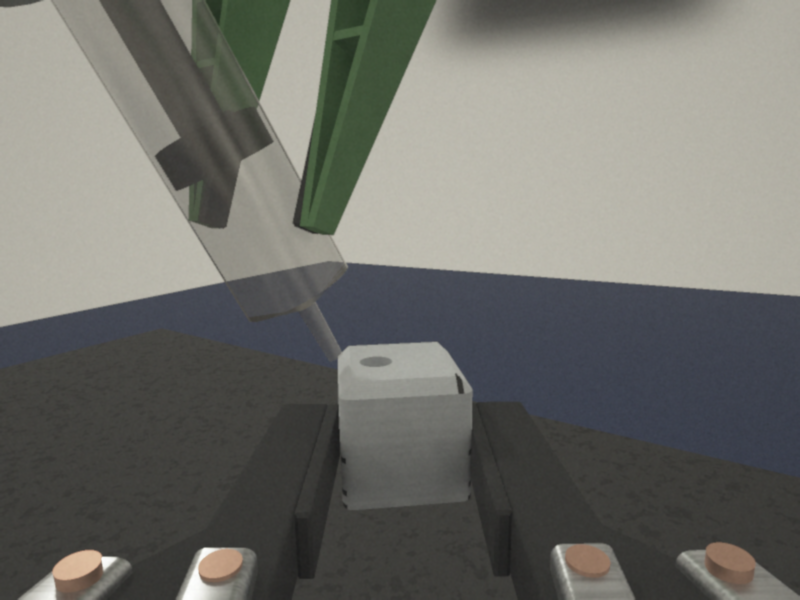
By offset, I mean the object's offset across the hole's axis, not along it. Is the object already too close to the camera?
No

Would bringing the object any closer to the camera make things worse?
No

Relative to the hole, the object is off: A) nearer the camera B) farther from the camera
B

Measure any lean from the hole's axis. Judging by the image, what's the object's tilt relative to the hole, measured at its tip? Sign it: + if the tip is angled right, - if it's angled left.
26°

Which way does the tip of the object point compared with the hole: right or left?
Right

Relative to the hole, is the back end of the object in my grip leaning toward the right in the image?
No

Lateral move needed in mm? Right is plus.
7 mm

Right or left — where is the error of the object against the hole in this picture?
Left

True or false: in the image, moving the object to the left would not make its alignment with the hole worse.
False

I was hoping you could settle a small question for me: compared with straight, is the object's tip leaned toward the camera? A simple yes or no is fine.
No

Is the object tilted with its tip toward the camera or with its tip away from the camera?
It's tilted 5° with its tip away from the camera.
